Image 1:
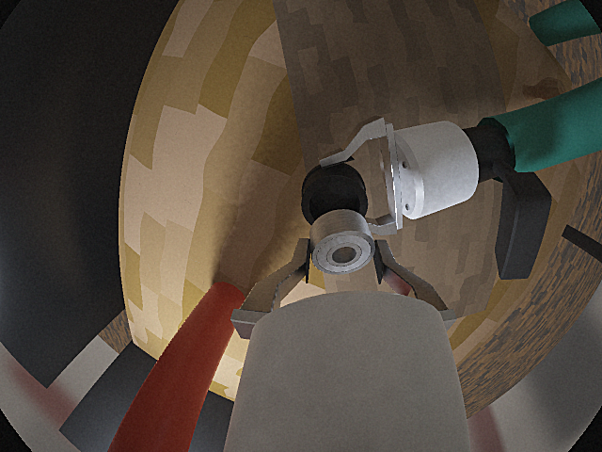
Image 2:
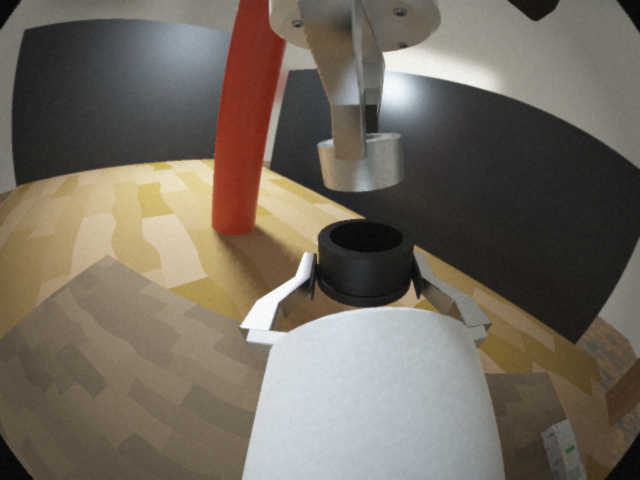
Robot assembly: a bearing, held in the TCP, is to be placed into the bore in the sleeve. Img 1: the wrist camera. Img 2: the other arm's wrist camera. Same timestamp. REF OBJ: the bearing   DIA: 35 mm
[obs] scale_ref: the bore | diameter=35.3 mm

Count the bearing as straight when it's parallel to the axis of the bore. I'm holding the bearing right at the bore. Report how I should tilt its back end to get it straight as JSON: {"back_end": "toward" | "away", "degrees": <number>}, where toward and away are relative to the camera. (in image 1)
{"back_end": "toward", "degrees": 6.4}
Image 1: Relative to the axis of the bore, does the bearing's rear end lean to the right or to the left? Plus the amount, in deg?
6.7° right
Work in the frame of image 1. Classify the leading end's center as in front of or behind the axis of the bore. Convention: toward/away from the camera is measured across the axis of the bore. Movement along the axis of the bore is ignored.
behind
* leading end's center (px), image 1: (338, 233)
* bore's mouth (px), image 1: (334, 206)
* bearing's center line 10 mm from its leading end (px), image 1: (341, 245)
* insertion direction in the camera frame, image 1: [0.09, -0.55, 0.83]
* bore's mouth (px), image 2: (366, 234)
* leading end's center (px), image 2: (364, 177)
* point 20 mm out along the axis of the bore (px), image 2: (367, 194)
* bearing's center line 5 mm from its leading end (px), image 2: (362, 166)
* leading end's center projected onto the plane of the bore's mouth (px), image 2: (362, 235)
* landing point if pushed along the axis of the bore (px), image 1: (336, 208)
